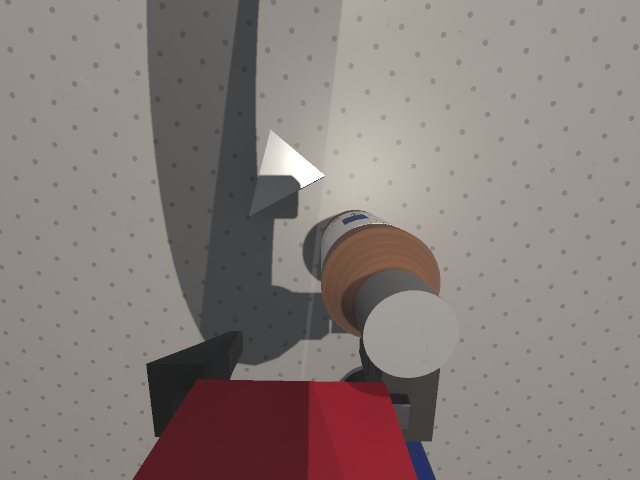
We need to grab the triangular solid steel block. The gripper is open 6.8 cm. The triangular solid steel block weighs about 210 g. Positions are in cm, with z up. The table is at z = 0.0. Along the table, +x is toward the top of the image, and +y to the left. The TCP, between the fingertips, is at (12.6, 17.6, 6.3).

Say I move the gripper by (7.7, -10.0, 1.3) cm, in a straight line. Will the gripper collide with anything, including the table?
Yes

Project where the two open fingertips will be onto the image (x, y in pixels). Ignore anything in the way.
(433, 210) and (575, 213)

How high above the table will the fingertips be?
7.6 cm

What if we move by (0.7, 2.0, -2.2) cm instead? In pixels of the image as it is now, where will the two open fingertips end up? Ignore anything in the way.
(220, 312) and (324, 314)

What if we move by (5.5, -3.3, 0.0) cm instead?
(298, 248) and (423, 250)

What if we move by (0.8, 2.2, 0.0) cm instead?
(204, 327) and (321, 329)

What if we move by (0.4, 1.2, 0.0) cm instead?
(221, 333) and (338, 335)

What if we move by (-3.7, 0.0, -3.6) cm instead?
(259, 358) and (351, 360)

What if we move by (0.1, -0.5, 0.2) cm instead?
(250, 340) and (368, 342)

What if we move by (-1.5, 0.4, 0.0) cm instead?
(238, 363) and (352, 365)

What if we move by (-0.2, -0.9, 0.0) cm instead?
(258, 343) and (374, 345)
